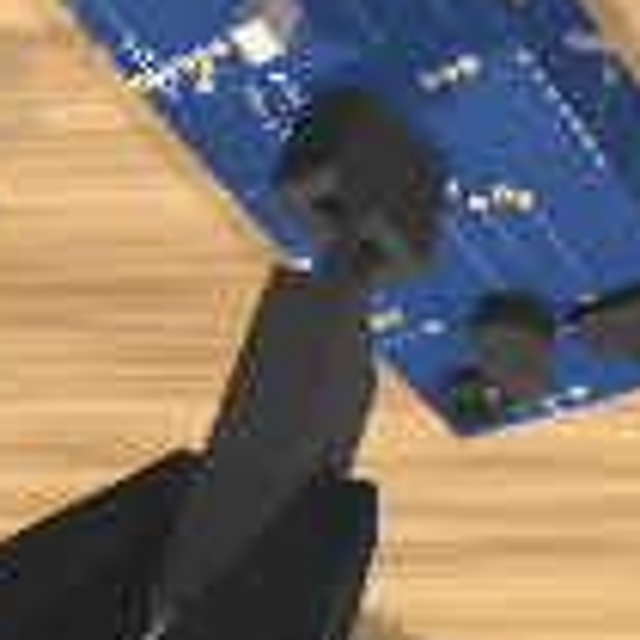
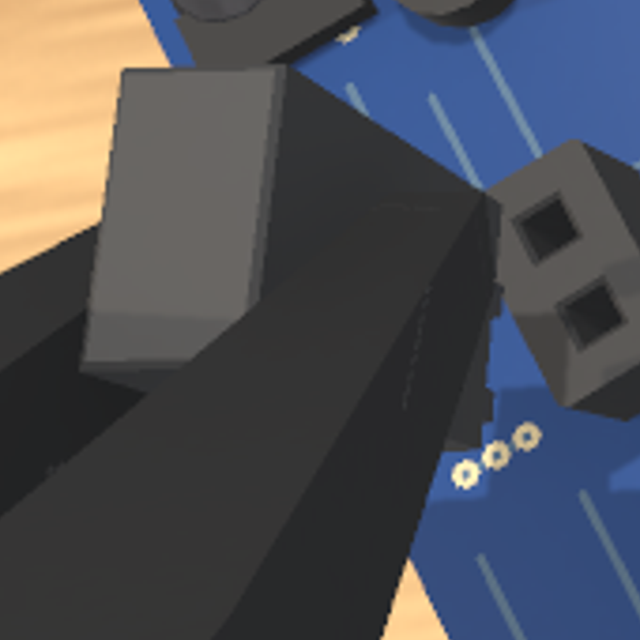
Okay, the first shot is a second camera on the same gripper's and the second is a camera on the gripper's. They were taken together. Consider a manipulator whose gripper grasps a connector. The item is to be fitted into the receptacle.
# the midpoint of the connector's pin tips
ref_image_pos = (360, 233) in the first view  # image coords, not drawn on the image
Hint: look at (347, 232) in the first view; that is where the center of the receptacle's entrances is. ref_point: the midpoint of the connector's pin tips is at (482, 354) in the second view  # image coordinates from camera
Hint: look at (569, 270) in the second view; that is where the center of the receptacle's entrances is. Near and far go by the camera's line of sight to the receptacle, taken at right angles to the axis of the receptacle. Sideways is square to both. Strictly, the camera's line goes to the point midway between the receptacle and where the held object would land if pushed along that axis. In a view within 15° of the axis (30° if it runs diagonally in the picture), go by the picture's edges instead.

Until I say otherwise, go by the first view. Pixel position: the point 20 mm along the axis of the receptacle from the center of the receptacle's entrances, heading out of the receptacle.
(283, 449)
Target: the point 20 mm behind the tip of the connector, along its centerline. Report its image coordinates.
(278, 468)
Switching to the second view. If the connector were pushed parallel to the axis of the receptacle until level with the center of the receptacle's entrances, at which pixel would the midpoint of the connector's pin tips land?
(514, 363)
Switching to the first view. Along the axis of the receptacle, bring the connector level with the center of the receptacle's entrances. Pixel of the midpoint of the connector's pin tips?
(373, 191)
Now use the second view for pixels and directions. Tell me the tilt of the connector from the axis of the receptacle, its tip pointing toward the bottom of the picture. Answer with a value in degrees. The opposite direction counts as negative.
4
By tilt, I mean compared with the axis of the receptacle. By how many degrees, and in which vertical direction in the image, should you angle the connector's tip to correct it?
4° up
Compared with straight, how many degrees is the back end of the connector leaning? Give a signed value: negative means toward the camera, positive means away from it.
-3°
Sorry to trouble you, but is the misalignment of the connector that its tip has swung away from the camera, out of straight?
Yes
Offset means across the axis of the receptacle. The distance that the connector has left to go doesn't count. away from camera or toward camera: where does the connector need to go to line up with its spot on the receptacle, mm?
toward camera, 0.9 mm
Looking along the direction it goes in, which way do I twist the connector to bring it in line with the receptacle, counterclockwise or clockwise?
Twist it 30° counterclockwise.
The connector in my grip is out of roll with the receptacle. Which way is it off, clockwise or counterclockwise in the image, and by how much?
Clockwise, by 30°.
